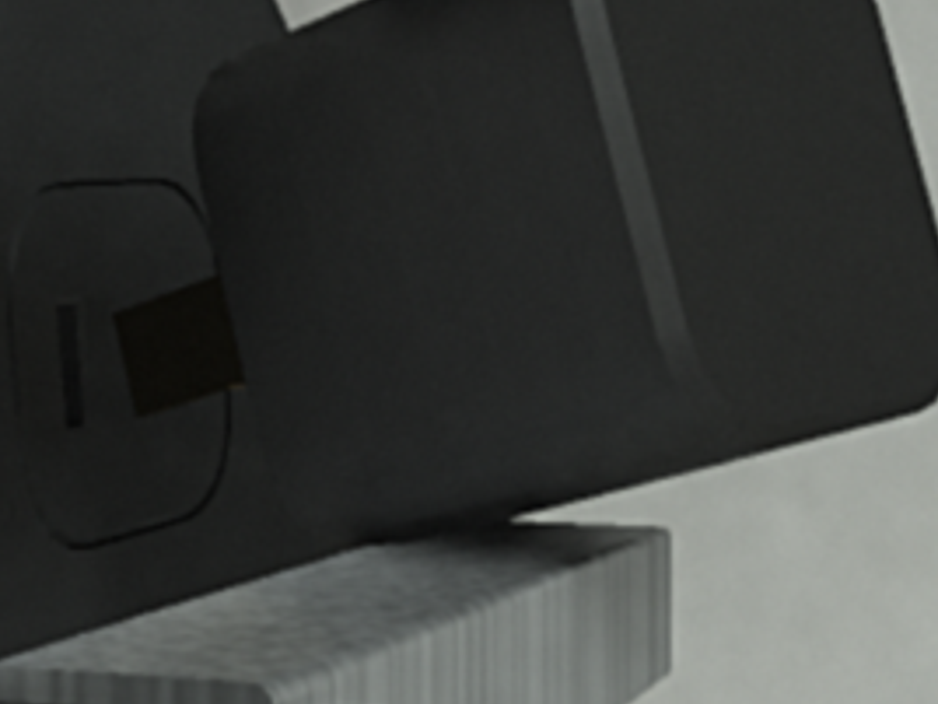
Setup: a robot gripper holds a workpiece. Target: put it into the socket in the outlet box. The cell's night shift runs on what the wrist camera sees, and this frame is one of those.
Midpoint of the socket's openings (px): (127, 357)
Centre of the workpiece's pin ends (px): (206, 354)
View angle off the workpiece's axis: 45°
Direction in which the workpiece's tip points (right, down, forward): [-0.75, 0.27, 0.61]
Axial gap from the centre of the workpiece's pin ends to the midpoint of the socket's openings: 5.5 mm
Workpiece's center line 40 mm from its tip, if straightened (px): (852, 314)
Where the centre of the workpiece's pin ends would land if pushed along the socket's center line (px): (126, 359)
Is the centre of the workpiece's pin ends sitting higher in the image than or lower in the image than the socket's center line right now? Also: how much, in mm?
Lower, 0.1 mm
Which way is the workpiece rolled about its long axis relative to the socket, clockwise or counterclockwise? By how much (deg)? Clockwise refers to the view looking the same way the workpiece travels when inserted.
Clockwise, 1°
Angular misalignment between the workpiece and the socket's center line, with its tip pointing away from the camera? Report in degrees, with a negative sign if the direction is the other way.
19
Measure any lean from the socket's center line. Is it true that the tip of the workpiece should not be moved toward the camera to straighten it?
No
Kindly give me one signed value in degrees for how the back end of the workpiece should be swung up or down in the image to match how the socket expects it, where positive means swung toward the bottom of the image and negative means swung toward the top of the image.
+11°
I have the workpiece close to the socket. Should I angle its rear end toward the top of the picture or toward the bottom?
Bottom
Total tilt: 22°
